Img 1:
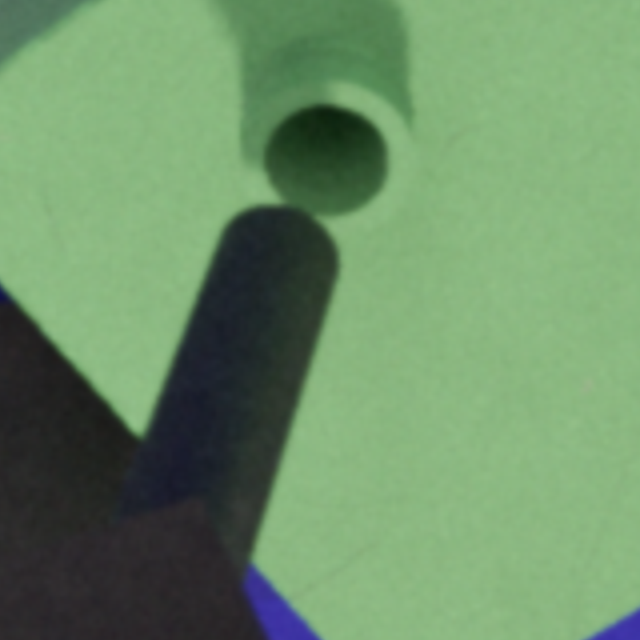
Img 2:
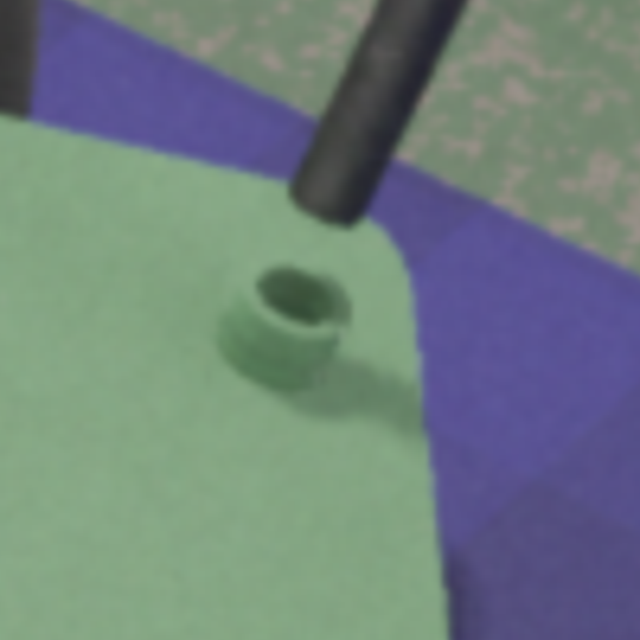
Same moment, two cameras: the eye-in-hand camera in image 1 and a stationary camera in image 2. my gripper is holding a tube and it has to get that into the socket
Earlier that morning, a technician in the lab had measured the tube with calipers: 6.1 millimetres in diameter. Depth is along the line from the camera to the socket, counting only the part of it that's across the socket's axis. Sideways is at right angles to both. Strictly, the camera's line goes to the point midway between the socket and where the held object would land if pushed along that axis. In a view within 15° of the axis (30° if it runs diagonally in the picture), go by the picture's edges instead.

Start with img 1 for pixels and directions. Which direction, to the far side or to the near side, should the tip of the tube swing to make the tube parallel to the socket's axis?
Far side
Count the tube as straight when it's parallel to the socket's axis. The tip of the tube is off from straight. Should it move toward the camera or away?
away
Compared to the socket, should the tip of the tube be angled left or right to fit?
Left.
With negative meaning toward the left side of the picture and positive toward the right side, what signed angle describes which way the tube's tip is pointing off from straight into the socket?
+10°
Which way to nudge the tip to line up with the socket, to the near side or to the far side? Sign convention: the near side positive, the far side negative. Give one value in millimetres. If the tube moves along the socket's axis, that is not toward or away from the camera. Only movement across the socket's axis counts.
2
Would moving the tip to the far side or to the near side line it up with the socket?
Near side
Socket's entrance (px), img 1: [326, 161]
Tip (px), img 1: [278, 257]
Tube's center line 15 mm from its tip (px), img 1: [215, 439]
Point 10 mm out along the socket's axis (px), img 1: [326, 258]
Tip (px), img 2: [324, 204]
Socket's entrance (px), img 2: [297, 295]
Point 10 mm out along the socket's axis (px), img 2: [345, 198]
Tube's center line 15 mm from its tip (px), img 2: [405, 37]
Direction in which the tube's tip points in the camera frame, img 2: [-0.32, 0.77, 0.56]
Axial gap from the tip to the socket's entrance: 7 mm
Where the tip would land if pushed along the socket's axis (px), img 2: [293, 268]
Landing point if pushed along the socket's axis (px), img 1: [280, 194]
